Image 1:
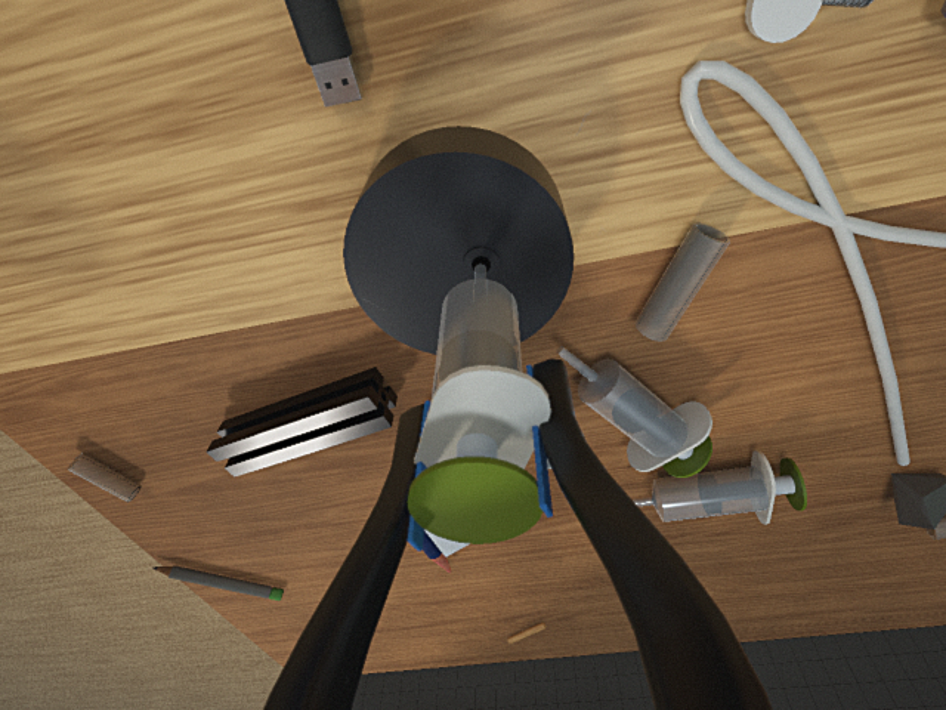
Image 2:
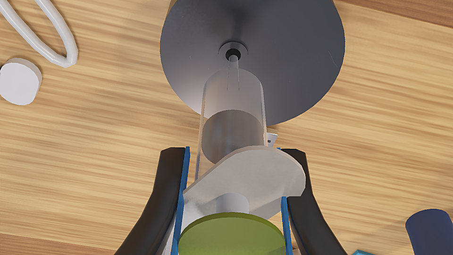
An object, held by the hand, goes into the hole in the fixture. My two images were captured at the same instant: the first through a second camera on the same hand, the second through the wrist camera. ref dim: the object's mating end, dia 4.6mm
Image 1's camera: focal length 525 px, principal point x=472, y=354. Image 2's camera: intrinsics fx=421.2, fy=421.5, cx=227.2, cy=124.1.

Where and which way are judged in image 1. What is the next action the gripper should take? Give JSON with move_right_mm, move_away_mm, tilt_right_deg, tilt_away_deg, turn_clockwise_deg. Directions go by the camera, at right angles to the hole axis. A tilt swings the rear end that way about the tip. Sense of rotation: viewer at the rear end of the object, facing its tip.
{"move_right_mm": 0.1, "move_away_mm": 0.0, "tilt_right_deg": 0, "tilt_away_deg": 0, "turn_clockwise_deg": 0}
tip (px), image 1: x=480, y=268
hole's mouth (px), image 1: x=481, y=264
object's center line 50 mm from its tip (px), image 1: x=478, y=368
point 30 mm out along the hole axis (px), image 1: x=480, y=316
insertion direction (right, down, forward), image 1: [0.02, -0.63, 0.78]
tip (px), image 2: x=233, y=58
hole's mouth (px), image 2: x=233, y=55
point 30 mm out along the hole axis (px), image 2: x=232, y=97
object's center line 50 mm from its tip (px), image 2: x=232, y=139
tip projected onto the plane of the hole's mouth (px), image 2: x=233, y=55
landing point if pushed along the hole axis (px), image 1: x=480, y=264

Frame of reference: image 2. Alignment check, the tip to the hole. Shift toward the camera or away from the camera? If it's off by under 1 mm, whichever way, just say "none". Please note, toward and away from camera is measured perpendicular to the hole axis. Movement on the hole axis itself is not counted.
none

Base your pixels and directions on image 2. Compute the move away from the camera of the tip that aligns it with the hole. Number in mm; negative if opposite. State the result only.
-0.1
